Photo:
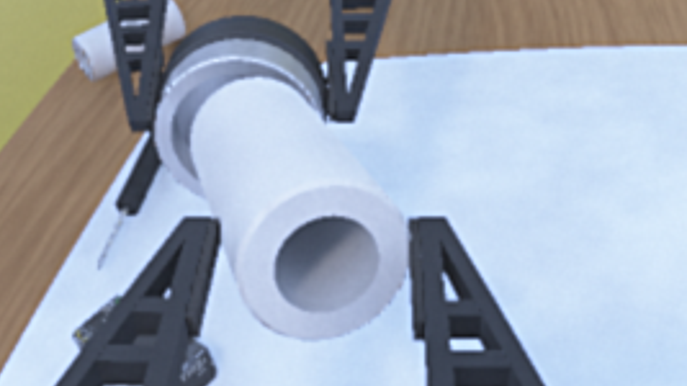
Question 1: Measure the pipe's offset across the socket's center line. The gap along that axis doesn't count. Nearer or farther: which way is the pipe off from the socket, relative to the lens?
Nearer
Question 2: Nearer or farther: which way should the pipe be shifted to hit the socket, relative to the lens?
Farther
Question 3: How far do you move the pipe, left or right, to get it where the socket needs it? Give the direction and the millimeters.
4 mm left
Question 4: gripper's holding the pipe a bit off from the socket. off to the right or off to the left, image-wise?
to the right
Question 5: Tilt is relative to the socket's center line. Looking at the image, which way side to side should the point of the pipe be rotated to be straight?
Right
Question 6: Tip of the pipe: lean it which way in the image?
Right
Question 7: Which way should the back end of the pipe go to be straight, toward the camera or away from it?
Away from the camera, by 11.5°.
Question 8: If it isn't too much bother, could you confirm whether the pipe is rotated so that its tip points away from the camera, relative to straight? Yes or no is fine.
Yes
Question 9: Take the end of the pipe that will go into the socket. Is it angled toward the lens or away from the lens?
Away from the lens
